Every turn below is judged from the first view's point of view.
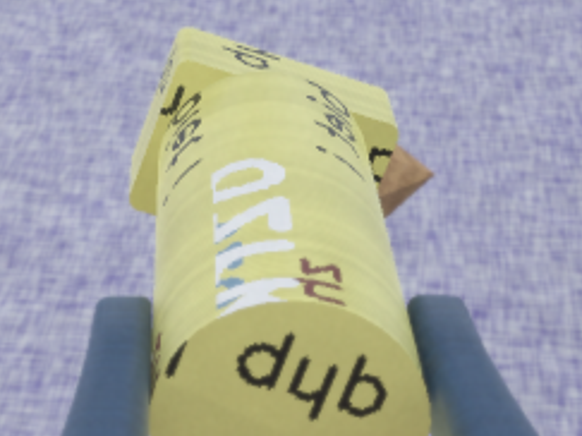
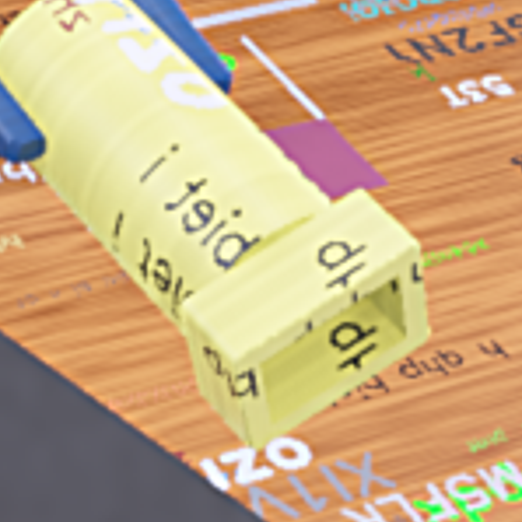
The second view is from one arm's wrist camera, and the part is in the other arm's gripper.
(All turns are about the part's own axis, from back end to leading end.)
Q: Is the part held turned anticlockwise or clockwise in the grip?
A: Clockwise
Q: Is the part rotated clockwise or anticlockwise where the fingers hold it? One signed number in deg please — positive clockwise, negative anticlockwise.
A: 19
